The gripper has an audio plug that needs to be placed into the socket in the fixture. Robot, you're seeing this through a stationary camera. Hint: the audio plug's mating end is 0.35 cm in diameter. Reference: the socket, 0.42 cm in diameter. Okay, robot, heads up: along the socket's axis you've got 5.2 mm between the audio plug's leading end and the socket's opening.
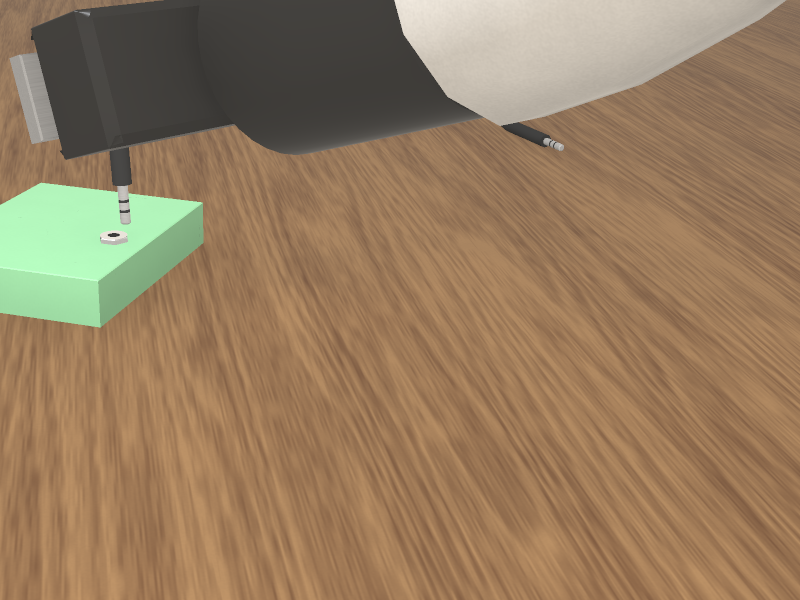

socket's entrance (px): [113, 235]
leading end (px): [125, 223]
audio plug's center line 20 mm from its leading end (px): [120, 166]
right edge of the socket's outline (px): [120, 234]
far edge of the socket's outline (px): [113, 233]
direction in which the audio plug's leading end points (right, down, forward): [0.01, 0.94, 0.33]
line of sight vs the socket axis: 70.7°
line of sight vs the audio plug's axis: 74.9°
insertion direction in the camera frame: [-0.04, 0.92, 0.38]
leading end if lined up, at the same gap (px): [113, 220]
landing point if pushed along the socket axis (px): [126, 238]
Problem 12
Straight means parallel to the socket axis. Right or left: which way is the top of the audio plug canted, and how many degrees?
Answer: Left, 2.6 degrees
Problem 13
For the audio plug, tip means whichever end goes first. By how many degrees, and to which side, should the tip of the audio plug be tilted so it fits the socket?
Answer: 2.6° to the left
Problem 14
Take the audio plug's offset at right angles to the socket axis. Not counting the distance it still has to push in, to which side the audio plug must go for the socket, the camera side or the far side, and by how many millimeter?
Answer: To the far side, 3.6 mm.
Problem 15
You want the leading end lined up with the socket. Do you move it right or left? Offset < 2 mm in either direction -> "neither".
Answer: left
